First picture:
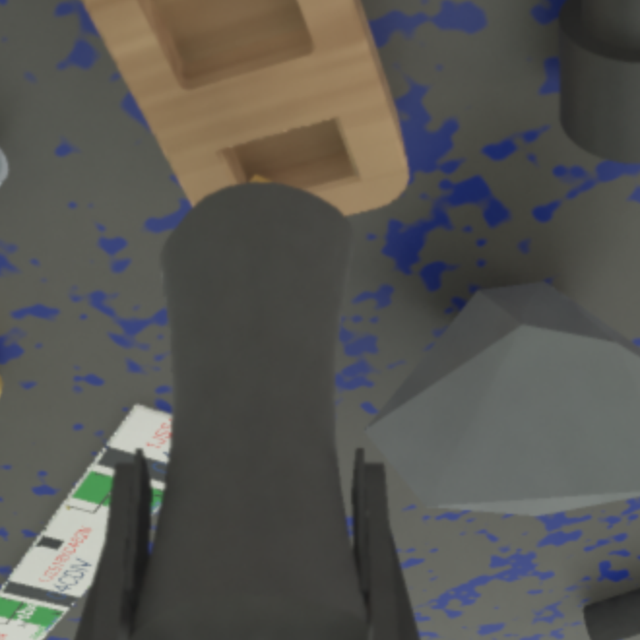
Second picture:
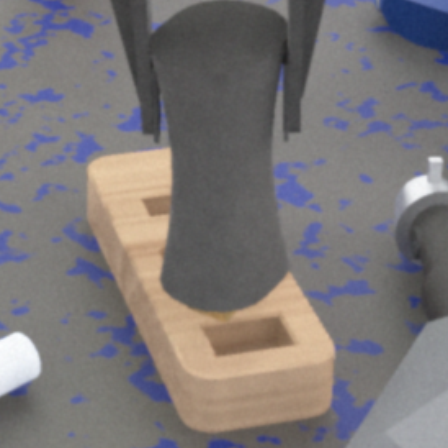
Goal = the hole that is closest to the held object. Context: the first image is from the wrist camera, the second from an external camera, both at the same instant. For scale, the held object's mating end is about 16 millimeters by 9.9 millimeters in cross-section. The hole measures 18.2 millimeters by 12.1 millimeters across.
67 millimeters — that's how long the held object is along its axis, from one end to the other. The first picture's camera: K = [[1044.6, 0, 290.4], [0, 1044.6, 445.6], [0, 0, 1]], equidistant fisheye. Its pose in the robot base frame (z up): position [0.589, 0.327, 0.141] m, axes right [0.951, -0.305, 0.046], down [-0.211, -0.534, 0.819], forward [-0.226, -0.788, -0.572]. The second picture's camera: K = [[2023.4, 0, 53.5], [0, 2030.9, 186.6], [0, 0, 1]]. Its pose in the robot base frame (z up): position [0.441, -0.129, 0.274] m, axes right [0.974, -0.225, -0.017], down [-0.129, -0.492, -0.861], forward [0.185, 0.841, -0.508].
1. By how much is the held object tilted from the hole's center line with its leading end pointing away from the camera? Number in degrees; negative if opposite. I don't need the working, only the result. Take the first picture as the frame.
-4.0
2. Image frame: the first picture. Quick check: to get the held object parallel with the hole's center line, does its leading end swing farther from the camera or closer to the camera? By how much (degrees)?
4.0 degrees farther
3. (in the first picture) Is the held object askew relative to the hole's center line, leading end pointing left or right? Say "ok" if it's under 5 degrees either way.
ok
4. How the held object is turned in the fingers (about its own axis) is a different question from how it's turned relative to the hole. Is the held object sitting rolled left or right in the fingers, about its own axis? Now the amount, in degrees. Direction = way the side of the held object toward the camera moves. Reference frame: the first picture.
31.8 degrees right
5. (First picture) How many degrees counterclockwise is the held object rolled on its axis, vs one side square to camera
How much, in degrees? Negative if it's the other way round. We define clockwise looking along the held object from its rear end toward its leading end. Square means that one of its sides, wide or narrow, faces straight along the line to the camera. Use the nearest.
-29.2
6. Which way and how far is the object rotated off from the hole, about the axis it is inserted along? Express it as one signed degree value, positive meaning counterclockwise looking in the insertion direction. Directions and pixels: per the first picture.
+40.5°
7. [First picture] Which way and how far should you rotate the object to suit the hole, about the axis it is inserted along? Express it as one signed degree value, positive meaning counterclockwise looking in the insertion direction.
-40.5°
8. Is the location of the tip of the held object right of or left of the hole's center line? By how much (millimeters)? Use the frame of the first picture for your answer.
5.3 mm left
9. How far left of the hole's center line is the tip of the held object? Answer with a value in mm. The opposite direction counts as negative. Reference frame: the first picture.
5.3
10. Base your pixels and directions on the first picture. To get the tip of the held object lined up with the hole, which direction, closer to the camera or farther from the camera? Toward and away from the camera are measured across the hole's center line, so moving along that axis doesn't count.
Closer
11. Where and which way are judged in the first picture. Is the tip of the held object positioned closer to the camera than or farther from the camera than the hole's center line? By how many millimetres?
1.1 mm farther
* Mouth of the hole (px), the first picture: [289, 165]
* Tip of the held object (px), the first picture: [257, 217]
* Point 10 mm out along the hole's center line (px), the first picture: [292, 208]
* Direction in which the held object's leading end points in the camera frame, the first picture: [0.00, -0.86, 0.51]
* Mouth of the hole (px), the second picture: [248, 333]
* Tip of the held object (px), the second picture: [225, 297]
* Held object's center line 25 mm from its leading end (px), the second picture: [223, 204]
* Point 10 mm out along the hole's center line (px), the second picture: [249, 296]
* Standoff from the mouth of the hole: 10.3 mm
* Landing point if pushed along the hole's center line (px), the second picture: [224, 336]
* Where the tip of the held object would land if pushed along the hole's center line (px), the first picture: [255, 173]
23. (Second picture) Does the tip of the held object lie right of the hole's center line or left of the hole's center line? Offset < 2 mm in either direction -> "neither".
Left
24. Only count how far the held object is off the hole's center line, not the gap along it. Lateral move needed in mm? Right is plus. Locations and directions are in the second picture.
5.3 mm
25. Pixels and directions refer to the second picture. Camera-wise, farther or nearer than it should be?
Nearer
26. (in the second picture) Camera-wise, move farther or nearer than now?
Farther
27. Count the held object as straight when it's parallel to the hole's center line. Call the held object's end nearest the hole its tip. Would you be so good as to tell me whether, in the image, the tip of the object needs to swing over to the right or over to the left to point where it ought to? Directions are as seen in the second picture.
It needs to swing 2.6° over to the left.
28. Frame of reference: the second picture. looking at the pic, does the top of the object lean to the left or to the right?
left
